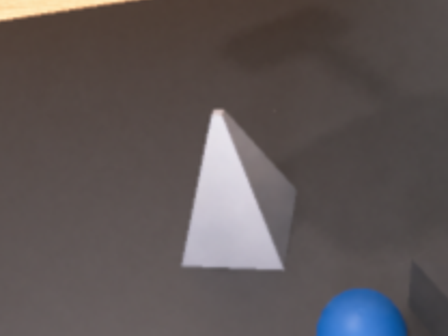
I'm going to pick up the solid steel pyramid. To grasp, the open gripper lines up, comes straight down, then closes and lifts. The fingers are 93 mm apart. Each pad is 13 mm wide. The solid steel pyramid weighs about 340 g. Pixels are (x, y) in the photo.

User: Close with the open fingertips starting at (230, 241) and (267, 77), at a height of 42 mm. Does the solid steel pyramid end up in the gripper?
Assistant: Yes
